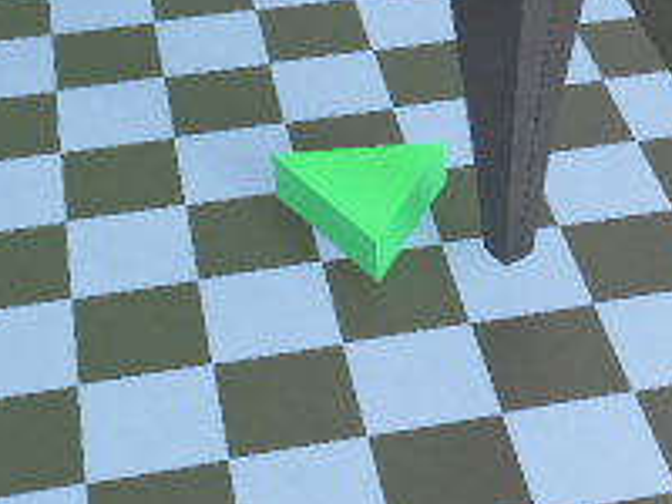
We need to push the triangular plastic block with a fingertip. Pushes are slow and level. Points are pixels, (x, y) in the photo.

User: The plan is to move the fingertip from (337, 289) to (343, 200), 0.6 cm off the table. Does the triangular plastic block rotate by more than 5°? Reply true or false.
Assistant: false
